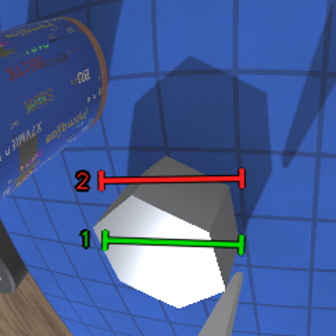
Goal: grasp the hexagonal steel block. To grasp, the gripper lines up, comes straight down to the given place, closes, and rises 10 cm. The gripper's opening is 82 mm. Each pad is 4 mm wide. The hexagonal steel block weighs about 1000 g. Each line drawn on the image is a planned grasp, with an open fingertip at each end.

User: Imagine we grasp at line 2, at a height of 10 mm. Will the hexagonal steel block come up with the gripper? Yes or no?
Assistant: No
